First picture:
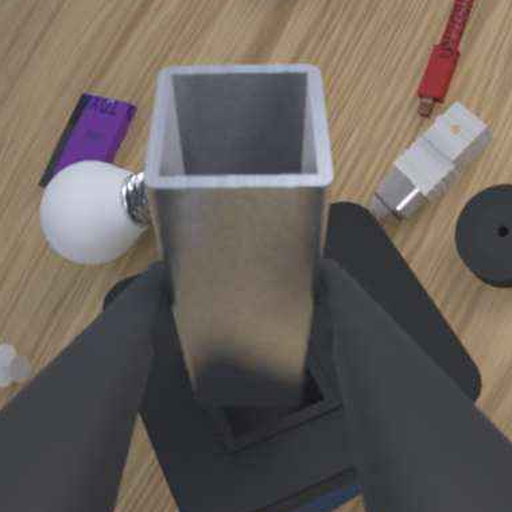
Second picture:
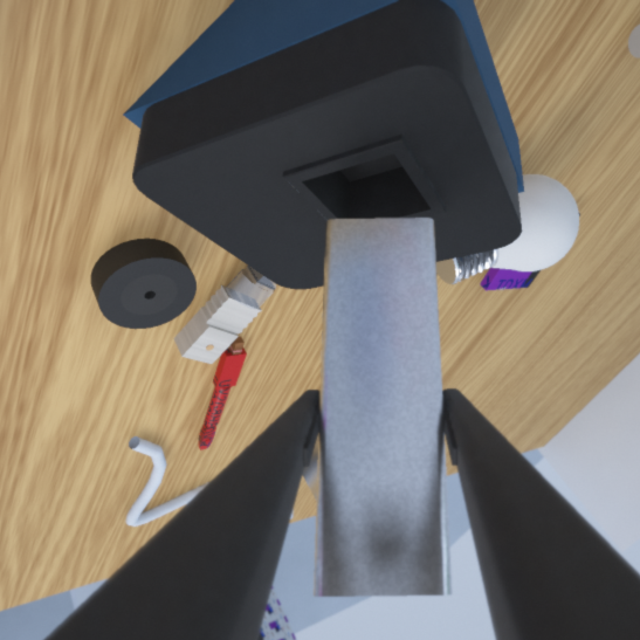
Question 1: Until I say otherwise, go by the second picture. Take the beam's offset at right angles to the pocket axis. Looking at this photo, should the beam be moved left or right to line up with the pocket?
It should be moved left.
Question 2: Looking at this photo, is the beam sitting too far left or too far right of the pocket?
It's sitting too far right.
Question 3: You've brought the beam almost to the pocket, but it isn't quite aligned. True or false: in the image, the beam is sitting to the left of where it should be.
False
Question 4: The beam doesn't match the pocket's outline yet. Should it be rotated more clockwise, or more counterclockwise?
It should be rotated more counterclockwise.
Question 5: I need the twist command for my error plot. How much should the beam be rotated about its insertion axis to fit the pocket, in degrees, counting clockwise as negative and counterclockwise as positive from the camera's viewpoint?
24°
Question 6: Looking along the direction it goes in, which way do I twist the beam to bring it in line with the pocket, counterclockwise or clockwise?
Twist it 24° counterclockwise.
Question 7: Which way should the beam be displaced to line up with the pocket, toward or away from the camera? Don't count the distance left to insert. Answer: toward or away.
away
